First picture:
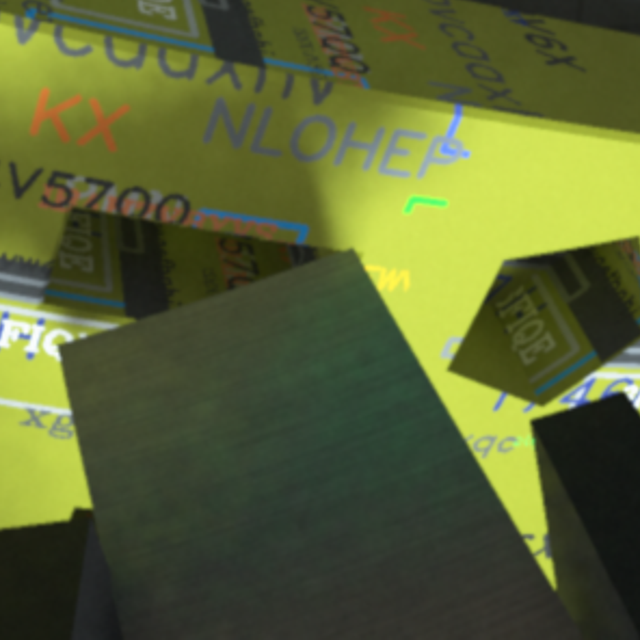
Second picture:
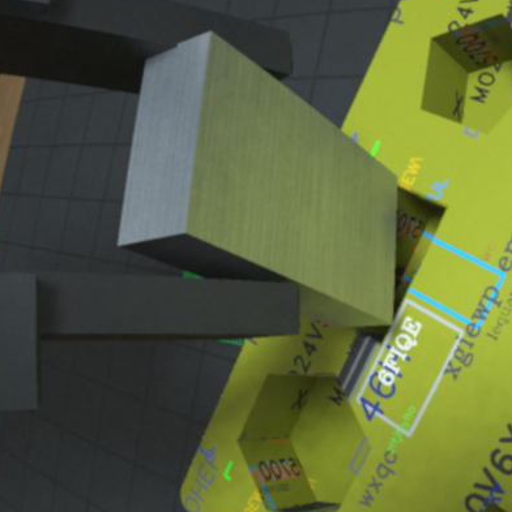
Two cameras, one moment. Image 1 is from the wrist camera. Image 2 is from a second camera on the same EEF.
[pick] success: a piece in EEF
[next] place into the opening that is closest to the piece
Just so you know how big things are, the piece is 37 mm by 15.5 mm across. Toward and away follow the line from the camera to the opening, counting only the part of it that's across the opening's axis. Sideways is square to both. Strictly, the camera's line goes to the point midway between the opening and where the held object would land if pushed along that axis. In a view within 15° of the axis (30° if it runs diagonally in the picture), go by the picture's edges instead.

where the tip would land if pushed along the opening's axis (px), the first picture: (208, 285)
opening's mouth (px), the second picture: (387, 262)
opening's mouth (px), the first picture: (200, 284)
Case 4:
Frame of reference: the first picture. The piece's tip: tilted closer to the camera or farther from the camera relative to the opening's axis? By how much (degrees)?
2° closer
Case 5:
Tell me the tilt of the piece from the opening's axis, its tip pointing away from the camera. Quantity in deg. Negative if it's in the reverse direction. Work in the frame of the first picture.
-2
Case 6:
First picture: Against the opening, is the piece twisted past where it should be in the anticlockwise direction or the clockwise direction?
anticlockwise
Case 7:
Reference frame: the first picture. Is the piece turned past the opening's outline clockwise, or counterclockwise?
counterclockwise
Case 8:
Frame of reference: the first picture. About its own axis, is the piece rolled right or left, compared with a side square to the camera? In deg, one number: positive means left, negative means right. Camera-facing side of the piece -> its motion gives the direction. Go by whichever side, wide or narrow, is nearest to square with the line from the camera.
-2
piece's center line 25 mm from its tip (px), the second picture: (310, 218)
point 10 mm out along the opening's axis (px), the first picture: (210, 334)
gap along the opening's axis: 11 mm
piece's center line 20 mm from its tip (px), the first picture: (265, 457)
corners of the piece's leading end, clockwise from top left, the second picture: (342, 185), (397, 176), (392, 324), (334, 327)
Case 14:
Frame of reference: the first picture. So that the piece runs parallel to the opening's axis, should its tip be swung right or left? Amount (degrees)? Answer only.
7° right
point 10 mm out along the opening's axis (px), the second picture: (367, 256)
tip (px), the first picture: (220, 341)
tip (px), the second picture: (366, 251)
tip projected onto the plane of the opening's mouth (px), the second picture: (389, 258)
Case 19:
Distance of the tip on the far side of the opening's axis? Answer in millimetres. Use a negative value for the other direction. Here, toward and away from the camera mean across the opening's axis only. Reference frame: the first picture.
0
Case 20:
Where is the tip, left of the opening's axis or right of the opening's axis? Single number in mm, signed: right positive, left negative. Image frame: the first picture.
1
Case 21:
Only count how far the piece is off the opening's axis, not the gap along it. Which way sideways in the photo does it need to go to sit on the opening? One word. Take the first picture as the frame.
left
